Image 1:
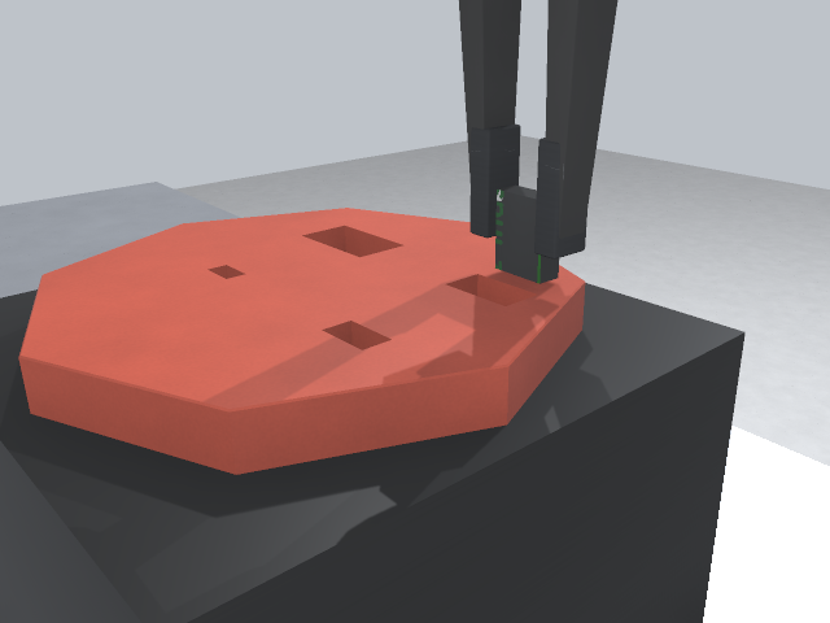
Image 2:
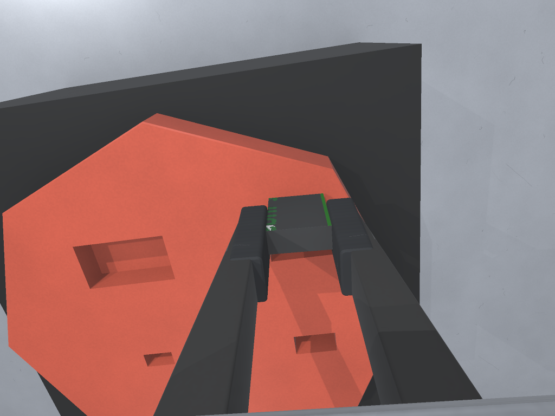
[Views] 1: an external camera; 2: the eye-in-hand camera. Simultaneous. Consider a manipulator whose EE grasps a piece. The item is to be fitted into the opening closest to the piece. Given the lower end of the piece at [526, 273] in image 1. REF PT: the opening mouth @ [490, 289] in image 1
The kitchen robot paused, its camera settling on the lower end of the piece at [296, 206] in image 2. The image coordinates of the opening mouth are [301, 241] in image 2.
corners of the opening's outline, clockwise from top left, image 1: [444, 284], [477, 273], [538, 294], [505, 306]
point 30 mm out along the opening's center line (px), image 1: [493, 184]
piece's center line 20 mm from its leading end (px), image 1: [528, 206]
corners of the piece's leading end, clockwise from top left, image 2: [268, 198], [323, 193], [324, 214], [271, 218]
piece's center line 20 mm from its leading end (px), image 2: [299, 233]
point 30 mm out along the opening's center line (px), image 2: [306, 293]
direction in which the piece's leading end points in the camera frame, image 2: [0.01, -0.40, 0.91]
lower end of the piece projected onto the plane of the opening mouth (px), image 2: [296, 204]
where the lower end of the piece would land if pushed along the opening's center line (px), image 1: [525, 277]
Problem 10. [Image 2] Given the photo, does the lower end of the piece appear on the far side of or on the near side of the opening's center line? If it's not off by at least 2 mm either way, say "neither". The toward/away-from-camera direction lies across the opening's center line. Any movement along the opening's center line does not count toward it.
near side
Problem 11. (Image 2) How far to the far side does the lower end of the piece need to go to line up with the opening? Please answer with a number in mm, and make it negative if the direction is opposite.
14.6
